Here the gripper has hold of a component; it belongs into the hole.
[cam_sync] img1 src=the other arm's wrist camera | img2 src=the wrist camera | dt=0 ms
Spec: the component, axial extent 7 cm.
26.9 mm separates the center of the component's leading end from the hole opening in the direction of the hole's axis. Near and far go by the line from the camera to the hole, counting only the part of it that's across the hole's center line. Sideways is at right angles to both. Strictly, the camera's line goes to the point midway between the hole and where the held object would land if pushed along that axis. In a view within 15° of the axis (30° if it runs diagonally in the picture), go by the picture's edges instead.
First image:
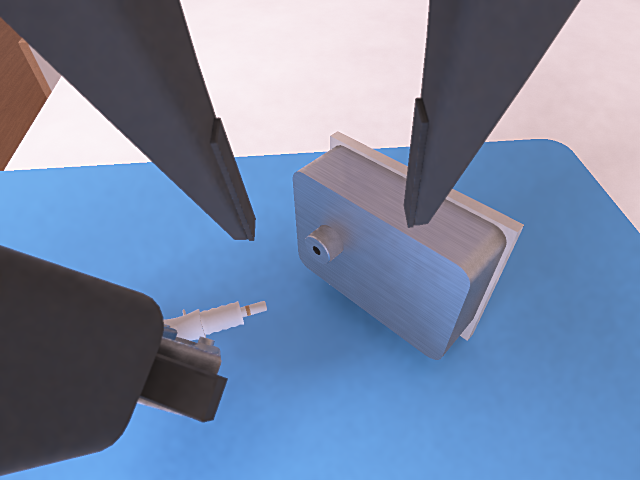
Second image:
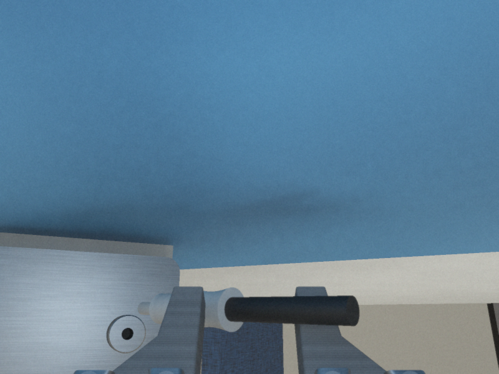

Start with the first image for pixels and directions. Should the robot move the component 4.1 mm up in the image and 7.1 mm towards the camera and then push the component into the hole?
Not yet. Tilt the component's tail end 23 deg down in the image and 14 deg towards the camera, pivoting on its tip. Then make that move, and guide it straight in.
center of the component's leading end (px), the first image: (265, 305)
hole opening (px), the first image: (316, 250)
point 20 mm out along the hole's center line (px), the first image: (278, 281)
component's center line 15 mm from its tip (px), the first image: (225, 317)
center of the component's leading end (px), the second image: (142, 308)
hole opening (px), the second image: (127, 333)
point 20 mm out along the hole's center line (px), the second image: (135, 335)
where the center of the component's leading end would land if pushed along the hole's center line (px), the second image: (130, 310)
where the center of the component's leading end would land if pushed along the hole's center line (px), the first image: (316, 264)
